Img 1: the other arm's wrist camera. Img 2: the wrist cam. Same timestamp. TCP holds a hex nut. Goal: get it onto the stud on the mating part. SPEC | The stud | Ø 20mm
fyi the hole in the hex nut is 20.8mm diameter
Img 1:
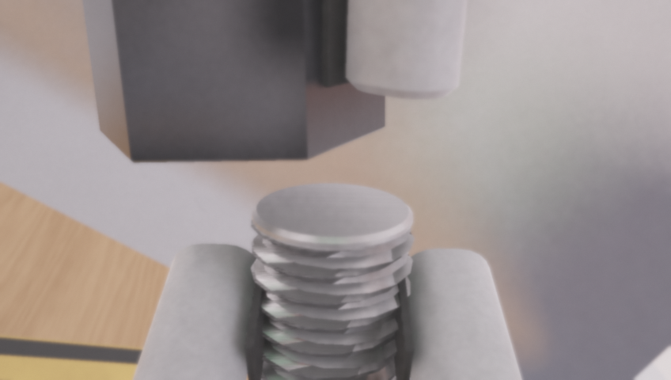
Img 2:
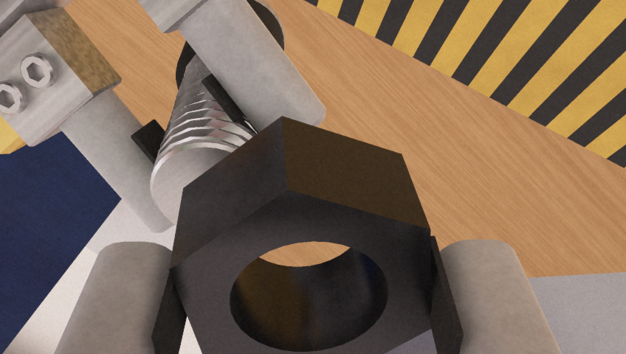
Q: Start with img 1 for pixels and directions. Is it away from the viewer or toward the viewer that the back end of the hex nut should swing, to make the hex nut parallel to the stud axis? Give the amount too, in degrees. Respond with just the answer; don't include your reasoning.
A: 2° toward

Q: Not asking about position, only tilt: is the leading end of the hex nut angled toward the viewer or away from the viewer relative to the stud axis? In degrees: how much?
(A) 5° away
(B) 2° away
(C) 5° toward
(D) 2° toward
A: D

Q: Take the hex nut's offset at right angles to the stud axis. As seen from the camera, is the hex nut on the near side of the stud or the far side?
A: far

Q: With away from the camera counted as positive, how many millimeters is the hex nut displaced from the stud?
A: 10.0 mm

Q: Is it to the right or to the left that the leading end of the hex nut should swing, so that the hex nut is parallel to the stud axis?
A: Left
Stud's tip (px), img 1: [332, 206]
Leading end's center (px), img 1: [242, 130]
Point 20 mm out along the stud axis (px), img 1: [336, 34]
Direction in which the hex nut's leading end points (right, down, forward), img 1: [0.02, 0.95, 0.30]
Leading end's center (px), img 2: [301, 218]
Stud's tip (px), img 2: [209, 193]
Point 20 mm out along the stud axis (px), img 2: [192, 283]
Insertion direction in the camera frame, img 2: [-0.03, -0.58, 0.81]
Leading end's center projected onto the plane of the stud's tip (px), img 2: [300, 191]
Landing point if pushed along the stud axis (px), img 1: [243, 181]

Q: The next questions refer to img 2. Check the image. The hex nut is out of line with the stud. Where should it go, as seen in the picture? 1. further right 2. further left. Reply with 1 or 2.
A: 2

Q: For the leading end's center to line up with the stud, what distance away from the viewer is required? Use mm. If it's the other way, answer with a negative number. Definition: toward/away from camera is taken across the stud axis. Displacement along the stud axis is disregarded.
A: 1.9
